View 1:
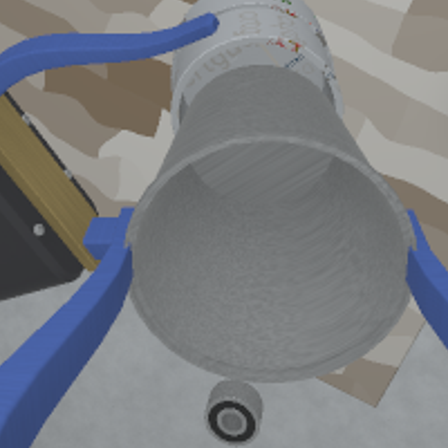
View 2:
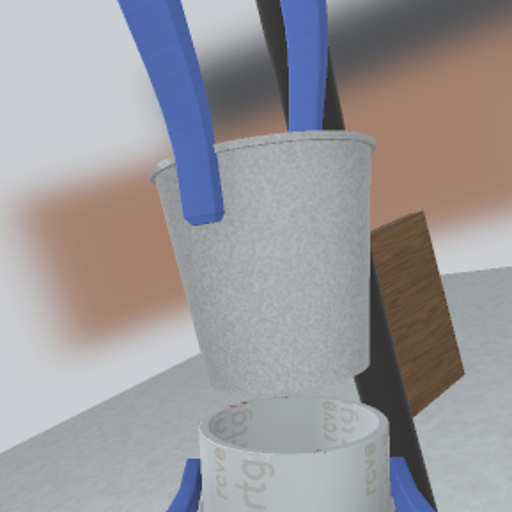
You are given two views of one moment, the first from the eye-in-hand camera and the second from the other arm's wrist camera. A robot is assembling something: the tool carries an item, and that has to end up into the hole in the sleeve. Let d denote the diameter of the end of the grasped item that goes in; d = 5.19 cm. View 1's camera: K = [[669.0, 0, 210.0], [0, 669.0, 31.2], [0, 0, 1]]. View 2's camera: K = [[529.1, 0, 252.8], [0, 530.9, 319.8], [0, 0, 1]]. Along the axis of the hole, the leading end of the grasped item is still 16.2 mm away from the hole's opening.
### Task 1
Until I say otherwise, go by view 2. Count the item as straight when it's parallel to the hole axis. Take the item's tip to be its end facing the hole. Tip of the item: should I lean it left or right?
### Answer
Left.
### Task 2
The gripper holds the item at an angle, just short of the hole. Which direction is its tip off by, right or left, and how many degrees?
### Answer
Right, 5 degrees
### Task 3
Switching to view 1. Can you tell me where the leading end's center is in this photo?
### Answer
(260, 137)
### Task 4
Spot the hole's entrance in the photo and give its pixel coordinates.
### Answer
(257, 115)
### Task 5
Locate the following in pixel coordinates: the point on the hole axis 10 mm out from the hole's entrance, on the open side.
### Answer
(258, 130)
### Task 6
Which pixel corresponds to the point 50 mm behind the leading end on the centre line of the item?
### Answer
(266, 226)
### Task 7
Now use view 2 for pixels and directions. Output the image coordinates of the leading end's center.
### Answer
(287, 370)
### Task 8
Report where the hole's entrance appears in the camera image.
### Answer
(292, 419)
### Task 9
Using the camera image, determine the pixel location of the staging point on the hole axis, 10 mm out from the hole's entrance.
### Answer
(291, 389)
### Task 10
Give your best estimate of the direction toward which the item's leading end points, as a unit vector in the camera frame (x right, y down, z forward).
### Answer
[0.13, 0.99, 0.11]
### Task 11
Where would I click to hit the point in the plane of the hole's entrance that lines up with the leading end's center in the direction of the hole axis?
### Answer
(289, 419)
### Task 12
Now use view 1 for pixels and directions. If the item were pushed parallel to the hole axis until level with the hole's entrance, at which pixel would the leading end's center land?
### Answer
(257, 113)
